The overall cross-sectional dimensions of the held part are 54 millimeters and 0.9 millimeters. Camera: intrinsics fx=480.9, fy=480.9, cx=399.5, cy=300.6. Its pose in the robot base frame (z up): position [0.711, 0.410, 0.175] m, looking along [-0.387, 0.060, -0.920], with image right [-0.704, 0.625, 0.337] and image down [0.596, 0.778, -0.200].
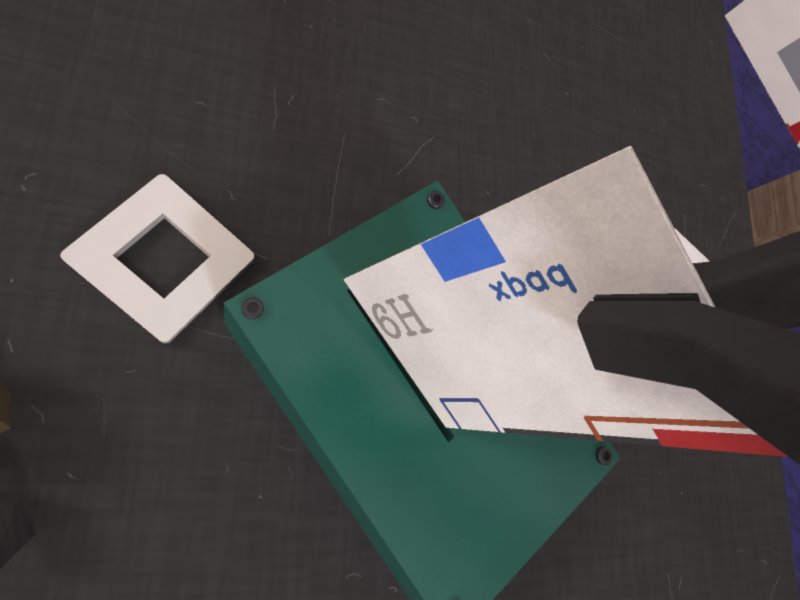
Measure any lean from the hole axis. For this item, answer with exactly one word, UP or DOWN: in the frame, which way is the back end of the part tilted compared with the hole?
DOWN

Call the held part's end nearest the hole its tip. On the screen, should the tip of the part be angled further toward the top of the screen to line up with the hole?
No

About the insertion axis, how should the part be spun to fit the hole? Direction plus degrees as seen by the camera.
CW 4.9°

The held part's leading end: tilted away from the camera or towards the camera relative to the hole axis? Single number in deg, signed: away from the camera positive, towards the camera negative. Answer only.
-12.0

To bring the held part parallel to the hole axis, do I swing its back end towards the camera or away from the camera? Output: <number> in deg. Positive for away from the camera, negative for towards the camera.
-12.0

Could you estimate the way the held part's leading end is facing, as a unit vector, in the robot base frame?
[0.15, -0.16, -0.98]

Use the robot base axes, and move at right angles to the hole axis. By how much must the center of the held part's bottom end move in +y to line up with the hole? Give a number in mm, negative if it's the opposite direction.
3.9

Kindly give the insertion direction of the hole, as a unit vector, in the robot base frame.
[0.00, 0.00, -1.00]

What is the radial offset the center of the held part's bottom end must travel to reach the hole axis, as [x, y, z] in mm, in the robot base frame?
[-1.4, 3.9, 0.0]

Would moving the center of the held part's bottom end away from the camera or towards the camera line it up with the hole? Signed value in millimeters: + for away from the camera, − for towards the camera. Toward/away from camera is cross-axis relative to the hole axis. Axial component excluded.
3.0

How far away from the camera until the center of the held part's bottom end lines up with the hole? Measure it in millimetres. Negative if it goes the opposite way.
3.0

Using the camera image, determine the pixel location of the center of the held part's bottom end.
(397, 355)

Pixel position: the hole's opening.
(401, 364)

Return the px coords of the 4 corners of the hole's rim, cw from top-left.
(346, 290), (354, 285), (454, 437), (448, 442)

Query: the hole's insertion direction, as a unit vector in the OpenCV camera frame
[-0.34, 0.20, 0.92]

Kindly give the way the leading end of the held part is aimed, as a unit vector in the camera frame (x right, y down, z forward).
[-0.53, 0.17, 0.83]

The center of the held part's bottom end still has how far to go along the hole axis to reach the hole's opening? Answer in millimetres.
6.8 mm

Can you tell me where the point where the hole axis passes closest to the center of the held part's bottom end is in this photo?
(409, 362)

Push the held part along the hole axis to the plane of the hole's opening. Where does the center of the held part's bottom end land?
(389, 357)

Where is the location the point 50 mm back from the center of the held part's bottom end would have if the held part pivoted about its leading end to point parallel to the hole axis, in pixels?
(482, 330)
